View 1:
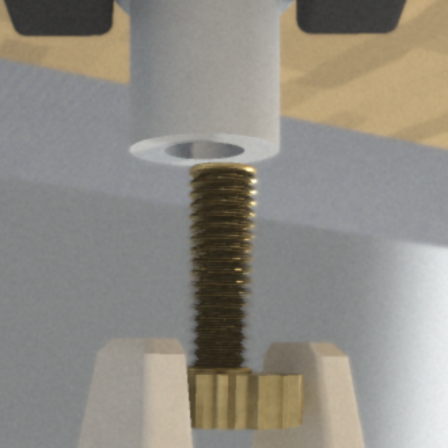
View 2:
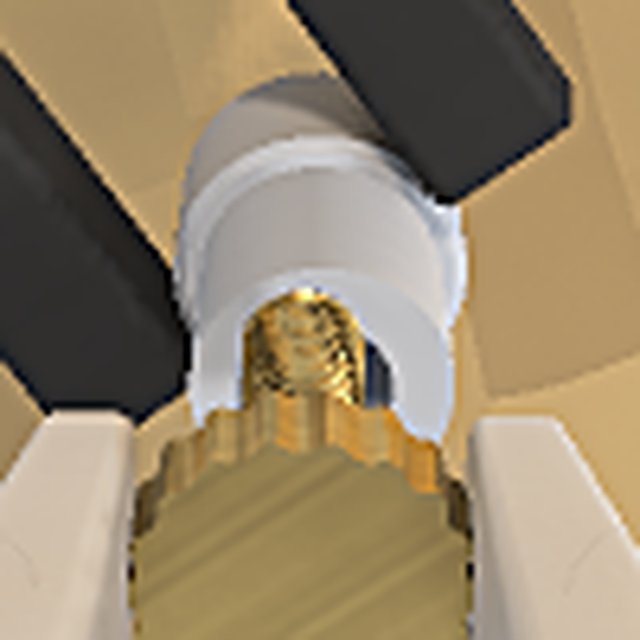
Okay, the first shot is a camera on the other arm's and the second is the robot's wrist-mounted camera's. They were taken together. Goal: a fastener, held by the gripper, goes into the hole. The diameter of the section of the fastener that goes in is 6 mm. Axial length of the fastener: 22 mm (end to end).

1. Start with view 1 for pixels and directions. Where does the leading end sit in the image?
[222, 168]
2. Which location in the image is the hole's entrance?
[204, 151]
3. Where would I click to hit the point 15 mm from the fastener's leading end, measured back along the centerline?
[219, 343]
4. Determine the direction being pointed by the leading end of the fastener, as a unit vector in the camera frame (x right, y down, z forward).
[0.02, -1.00, 0.01]
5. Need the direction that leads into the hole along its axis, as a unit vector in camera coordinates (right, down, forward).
[0.00, -1.00, 0.03]
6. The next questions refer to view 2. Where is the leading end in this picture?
[303, 341]
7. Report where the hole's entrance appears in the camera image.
[322, 389]
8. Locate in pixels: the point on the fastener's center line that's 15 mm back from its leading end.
[302, 507]
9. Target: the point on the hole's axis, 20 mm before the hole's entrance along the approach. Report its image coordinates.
[326, 610]
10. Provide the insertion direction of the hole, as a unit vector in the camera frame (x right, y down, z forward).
[-0.01, -0.49, 0.87]
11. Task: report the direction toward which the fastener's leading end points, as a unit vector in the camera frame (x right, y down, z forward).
[0.00, -0.51, 0.86]
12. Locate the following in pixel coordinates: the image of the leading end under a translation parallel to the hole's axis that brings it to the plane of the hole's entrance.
[303, 321]
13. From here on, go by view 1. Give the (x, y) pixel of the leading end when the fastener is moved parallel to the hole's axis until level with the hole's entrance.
[222, 141]
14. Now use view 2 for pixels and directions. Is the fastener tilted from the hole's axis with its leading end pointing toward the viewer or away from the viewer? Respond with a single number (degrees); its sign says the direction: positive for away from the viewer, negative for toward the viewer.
-1.4
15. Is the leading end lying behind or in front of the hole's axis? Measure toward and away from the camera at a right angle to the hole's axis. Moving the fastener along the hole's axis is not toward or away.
In front
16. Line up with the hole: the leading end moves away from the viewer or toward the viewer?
Away
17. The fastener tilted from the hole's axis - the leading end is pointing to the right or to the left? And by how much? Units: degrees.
0.3 degrees right
